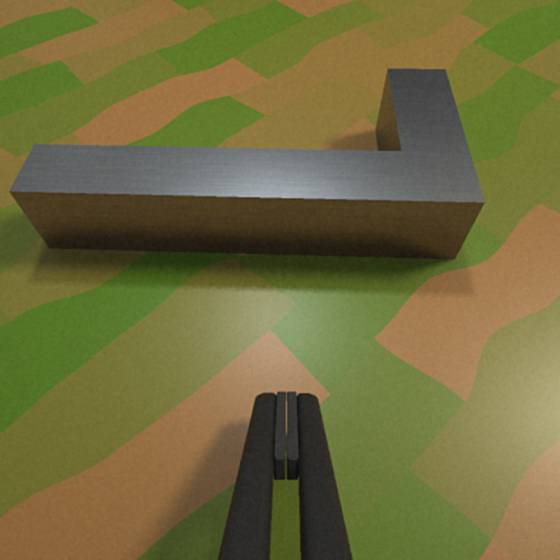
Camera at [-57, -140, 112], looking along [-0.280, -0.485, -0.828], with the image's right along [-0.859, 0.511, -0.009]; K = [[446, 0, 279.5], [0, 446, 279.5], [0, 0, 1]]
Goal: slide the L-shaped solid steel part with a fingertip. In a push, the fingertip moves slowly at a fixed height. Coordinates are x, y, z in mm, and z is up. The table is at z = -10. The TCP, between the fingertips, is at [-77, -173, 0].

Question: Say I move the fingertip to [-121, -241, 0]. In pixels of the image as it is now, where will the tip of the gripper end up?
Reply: [293, 179]

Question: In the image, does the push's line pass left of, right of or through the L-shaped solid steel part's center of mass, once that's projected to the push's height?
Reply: Through it

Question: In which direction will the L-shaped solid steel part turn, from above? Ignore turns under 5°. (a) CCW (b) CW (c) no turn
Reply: c

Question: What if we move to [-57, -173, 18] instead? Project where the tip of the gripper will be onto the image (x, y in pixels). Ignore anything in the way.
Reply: [204, 421]
